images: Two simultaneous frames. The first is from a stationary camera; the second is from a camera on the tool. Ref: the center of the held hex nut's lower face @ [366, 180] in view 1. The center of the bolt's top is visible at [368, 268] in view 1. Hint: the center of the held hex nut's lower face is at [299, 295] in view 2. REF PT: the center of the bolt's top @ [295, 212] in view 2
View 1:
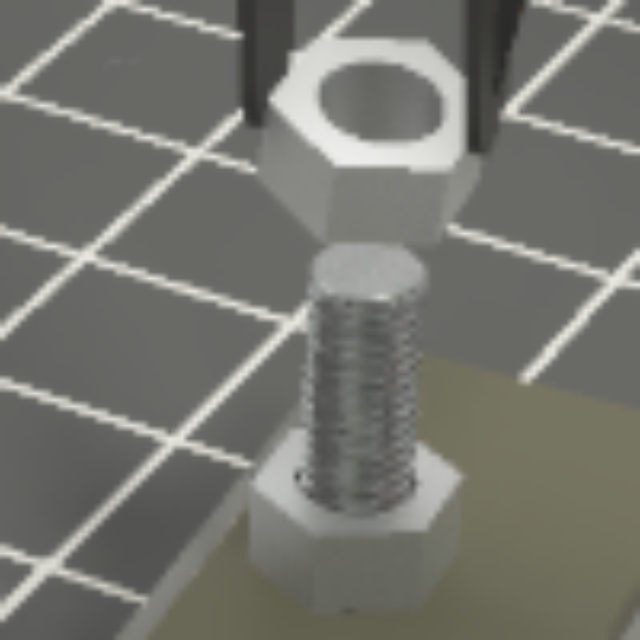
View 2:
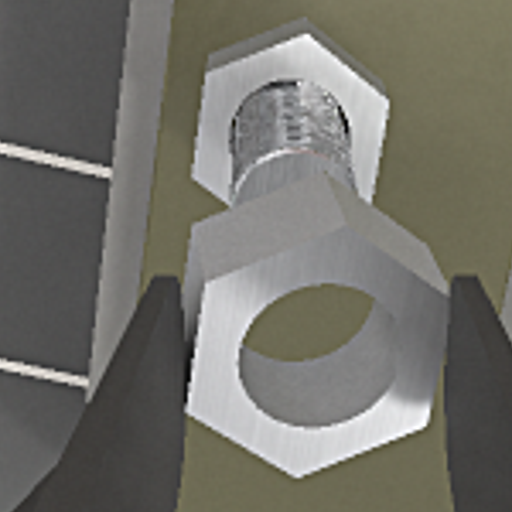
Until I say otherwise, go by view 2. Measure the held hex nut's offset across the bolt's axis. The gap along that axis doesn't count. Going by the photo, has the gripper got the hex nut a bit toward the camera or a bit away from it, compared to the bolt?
A bit away from the camera, 4 mm.
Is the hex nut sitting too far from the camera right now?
Yes
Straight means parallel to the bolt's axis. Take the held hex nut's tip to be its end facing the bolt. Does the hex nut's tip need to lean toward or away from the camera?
It needs to lean away from the camera.
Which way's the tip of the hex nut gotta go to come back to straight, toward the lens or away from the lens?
Away
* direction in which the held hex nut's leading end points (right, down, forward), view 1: [-0.06, 0.73, 0.68]
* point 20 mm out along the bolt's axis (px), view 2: [299, 268]
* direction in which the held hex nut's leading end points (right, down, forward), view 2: [-0.16, -0.52, 0.84]
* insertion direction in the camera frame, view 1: [0.02, 0.84, 0.55]
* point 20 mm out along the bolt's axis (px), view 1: [374, 140]
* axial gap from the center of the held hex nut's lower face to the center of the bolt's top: 16 mm
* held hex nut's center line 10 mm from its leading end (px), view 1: [377, 123]
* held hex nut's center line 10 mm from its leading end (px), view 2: [314, 340]
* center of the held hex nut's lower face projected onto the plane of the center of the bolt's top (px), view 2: [296, 247]
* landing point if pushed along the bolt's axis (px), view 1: [361, 284]
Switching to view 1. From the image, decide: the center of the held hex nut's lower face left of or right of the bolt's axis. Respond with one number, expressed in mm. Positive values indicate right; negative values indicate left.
-1
